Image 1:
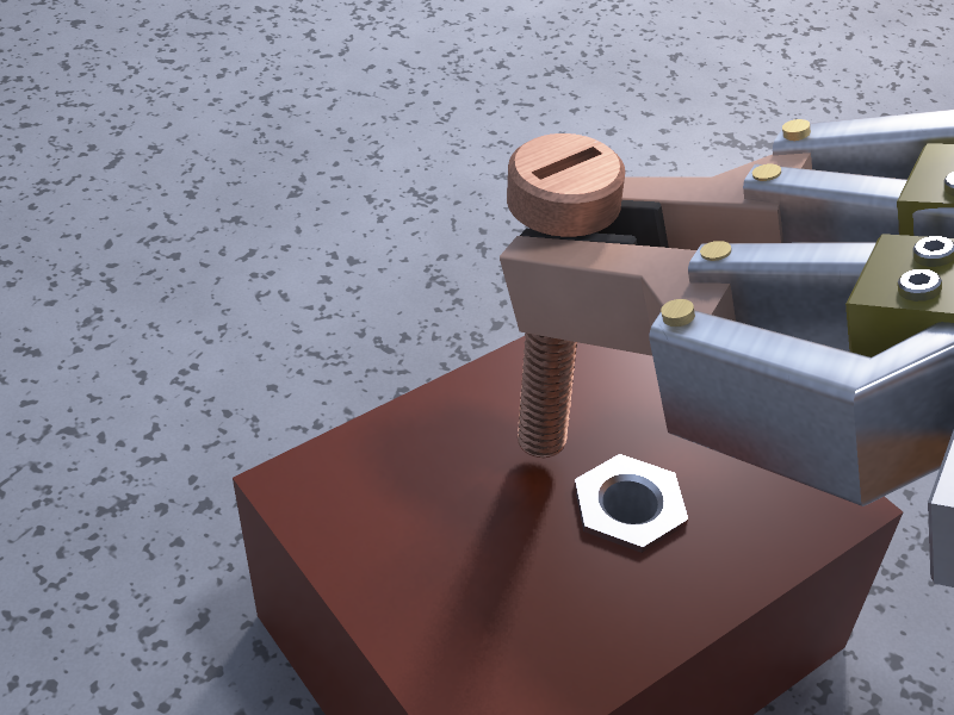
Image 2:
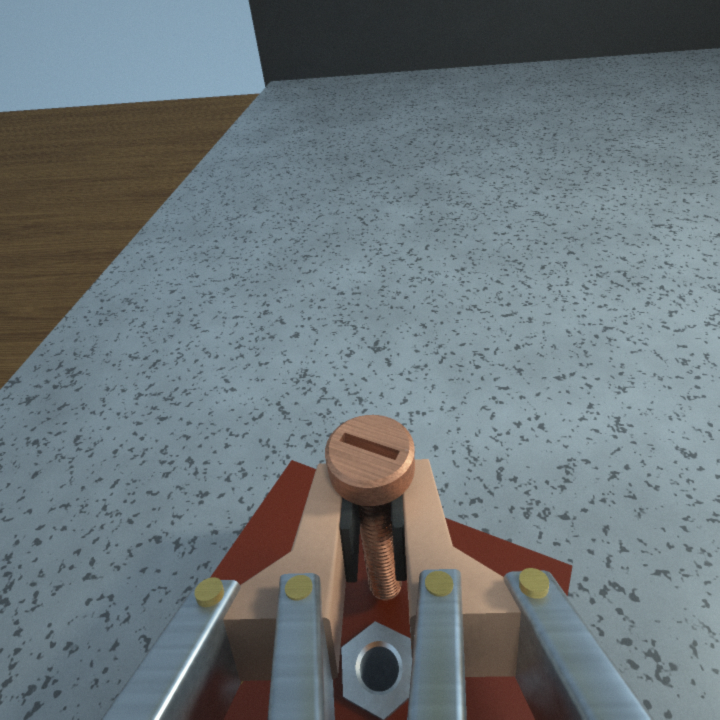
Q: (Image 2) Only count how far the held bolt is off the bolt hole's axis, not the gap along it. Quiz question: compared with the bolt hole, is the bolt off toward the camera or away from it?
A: Away from it
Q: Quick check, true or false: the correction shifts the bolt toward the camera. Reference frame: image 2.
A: True
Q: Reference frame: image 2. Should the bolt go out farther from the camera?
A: No
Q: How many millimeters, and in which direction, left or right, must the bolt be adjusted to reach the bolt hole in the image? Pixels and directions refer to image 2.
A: 5.2 mm, left
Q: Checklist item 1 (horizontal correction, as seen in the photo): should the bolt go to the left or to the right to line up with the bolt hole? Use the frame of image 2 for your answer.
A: Left
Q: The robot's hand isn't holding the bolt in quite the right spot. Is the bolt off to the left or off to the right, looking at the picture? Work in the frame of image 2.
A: It's off to the right.
